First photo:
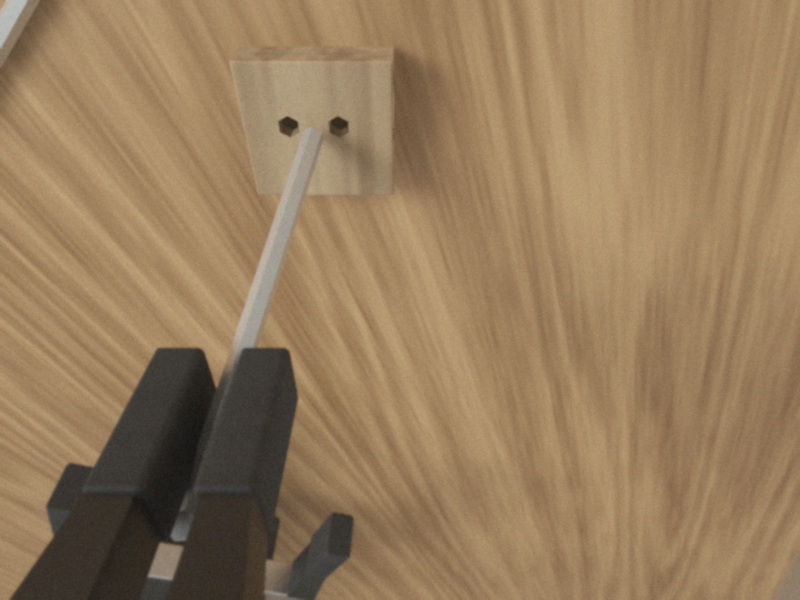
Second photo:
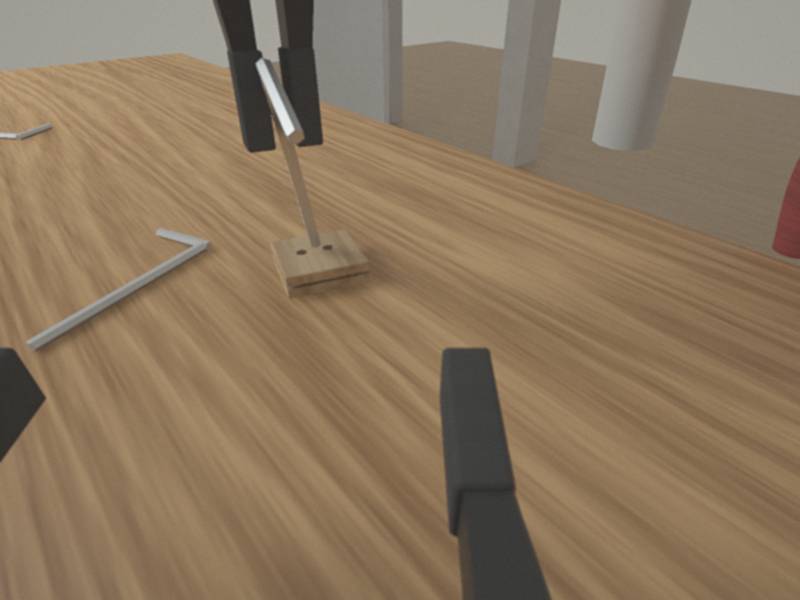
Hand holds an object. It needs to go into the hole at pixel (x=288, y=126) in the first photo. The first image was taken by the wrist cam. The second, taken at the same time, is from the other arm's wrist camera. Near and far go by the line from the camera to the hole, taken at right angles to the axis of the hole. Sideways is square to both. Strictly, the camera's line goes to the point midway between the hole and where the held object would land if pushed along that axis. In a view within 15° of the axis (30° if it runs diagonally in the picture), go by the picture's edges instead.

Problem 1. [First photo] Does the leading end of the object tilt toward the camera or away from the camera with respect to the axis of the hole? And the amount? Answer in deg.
Toward, 26°
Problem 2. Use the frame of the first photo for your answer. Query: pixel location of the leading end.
(314, 133)
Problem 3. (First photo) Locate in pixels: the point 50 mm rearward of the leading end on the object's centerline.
(246, 340)
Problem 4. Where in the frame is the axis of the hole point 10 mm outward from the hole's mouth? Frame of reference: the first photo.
(281, 147)
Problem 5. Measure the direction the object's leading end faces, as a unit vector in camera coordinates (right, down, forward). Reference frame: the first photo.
[0.19, -0.90, 0.39]
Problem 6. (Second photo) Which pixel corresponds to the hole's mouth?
(301, 252)
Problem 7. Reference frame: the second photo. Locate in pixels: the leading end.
(315, 244)
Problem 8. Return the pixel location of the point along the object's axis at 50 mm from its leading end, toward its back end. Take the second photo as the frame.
(290, 156)
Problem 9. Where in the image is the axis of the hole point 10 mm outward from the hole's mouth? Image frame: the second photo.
(299, 230)
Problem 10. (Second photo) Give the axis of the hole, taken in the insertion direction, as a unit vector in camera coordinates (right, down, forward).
[0.00, 0.83, 0.57]
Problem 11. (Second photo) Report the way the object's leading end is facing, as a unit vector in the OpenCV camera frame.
[0.02, 0.49, 0.87]
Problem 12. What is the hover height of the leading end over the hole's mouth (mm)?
3 mm
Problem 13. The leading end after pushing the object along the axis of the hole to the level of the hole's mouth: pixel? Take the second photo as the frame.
(316, 249)
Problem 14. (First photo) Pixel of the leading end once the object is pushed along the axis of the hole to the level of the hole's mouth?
(315, 127)
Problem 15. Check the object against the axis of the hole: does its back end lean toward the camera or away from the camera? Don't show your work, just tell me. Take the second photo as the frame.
Toward
